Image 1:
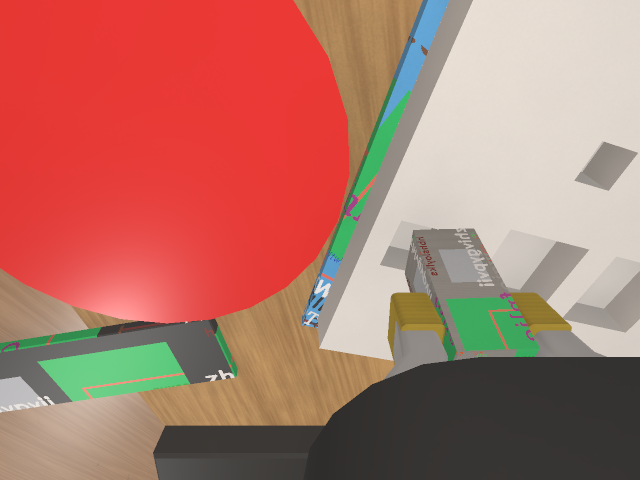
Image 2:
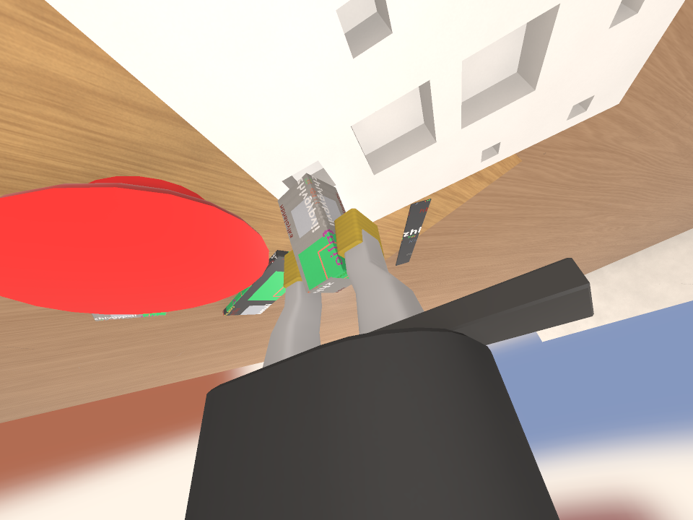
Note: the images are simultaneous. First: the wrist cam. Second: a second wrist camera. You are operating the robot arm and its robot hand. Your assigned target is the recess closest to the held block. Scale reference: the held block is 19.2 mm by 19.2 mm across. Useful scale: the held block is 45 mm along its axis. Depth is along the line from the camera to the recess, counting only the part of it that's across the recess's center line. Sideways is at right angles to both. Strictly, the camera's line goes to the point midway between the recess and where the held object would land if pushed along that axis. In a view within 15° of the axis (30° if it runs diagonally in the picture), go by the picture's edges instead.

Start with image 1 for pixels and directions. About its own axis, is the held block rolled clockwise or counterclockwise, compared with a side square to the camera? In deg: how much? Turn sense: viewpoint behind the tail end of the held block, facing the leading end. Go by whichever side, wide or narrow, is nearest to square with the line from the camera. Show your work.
Across its leading end, its midline runs from [409, 251] to [464, 250]
Square to the camera, that would run from [410, 261] to [465, 241]
So it's rolled about 26° clockwise
Answer: Clockwise, 26°

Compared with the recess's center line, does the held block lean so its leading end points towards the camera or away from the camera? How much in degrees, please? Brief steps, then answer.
If it were straight, the held block would be seen about 40° from end-on
It's seen about 45° from end-on
Its tail end leans 45 - 40 = 5° away from the camera, so its leading end points towards the camera
Answer: Towards, 5°

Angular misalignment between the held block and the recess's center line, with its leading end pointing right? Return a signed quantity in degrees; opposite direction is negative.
+3

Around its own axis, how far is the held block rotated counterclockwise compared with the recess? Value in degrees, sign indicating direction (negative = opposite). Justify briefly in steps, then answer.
Across its leading end, its midline runs from [409, 251] to [464, 250]
Matched to the recess, that would run from [412, 245] to [461, 256]
So it's rolled about 17° counterclockwise
Answer: +17

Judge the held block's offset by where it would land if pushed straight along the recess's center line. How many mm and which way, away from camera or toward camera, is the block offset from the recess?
6.3 mm toward the camera.

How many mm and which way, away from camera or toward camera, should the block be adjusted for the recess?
6.3 mm away from the camera.
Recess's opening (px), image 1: [415, 249]
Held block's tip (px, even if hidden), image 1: [437, 251]
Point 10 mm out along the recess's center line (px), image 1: [422, 266]
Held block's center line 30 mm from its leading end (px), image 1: [467, 324]
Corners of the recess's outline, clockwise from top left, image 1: [401, 220], [453, 233], [428, 275], [379, 265]
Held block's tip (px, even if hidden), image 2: [307, 193]
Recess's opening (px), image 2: [310, 183]
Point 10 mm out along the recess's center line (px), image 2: [314, 198]
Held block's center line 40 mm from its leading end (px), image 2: [335, 272]
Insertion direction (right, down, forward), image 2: [-0.28, -0.86, 0.43]
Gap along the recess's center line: 13.1 mm
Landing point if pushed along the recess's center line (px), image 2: [301, 172]
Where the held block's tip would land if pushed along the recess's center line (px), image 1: [426, 229]
